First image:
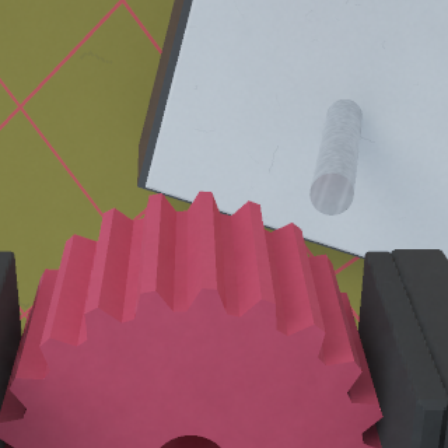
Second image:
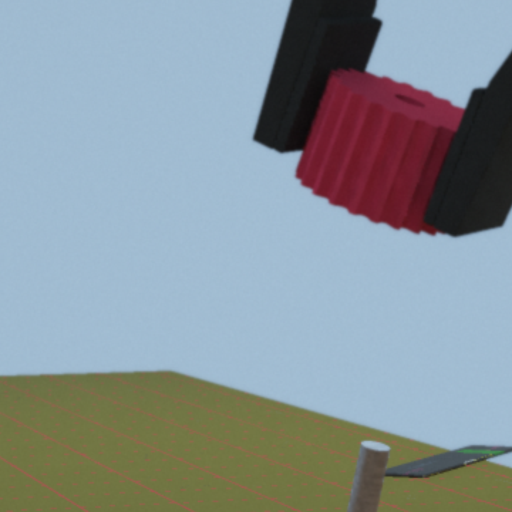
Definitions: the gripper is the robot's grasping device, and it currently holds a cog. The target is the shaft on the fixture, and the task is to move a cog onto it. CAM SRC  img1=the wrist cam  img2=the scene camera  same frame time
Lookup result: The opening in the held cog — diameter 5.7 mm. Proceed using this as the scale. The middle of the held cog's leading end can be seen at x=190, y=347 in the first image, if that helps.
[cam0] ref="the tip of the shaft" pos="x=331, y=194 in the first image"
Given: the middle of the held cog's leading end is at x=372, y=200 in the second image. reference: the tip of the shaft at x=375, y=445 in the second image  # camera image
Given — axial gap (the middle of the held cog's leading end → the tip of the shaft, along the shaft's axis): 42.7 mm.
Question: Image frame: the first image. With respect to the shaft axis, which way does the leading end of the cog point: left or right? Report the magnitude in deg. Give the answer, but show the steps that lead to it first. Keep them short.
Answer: Leading end at x=190, y=347
10 mm back along its center line: x=190, y=404
If it were straight, that would be at x=170, y=403
The difference has a component of 19.7 px right
At about 12.17 px/mm, that's 19.7 / 12.17 = 1.6 mm
Its rear end leans asin(1.6 / 10) = 9° that way, so its leading end points left
Answer: 9° left
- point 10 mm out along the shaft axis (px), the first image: x=326, y=224
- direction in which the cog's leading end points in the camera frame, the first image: [0.00, -0.52, 0.85]
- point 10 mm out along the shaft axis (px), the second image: x=387, y=392
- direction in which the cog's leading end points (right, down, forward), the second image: [-0.34, 0.90, 0.29]
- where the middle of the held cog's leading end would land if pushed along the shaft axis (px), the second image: x=325, y=429
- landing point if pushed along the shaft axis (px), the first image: x=247, y=188
